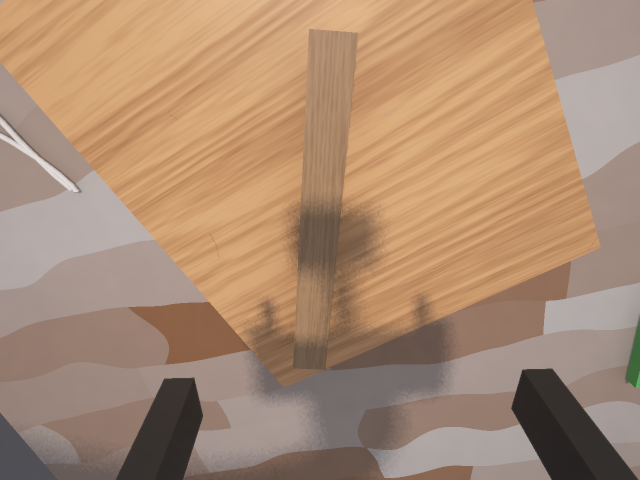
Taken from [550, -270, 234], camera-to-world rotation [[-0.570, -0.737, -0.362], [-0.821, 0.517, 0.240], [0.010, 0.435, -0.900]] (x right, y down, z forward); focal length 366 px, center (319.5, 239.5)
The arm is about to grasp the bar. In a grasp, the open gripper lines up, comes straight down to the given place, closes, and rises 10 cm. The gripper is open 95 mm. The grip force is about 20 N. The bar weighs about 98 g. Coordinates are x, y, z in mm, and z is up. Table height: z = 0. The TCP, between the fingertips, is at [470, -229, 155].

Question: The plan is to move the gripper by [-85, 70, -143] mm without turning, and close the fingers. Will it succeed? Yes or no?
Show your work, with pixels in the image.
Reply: Open fingertips: [260, 347] and [381, 344]
Their height above the table: 13 mm
Way in: clear.
The fingers overlap it by 18 mm from their tips.
Width at the pads: 24 mm
Once gripped, the pads press on it head-on.
Weight: about 98 g
Center of mass: [318, 225], 105 mm horizontally from the middle of where it's gripped
The pads can hold that.
Answer: Yes
